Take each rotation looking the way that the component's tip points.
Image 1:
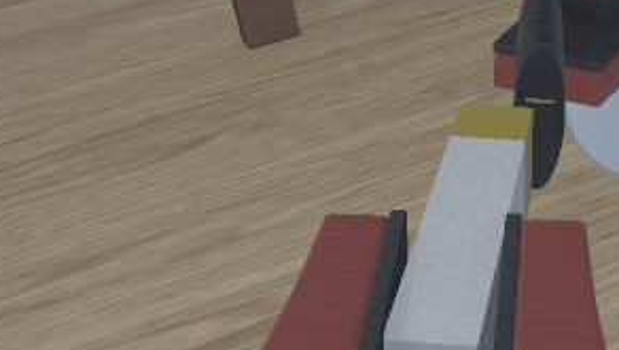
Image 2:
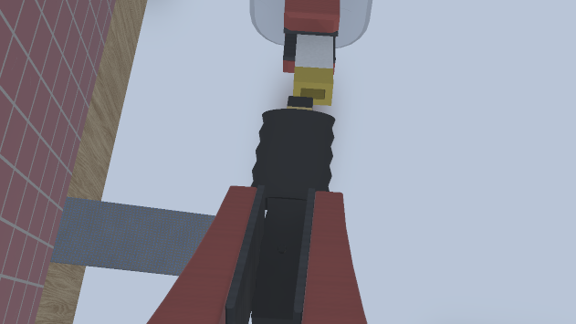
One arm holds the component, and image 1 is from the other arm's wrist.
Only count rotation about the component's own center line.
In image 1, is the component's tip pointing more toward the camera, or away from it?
Toward
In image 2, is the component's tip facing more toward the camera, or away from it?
Away
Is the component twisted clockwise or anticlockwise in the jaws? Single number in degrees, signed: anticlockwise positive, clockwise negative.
0
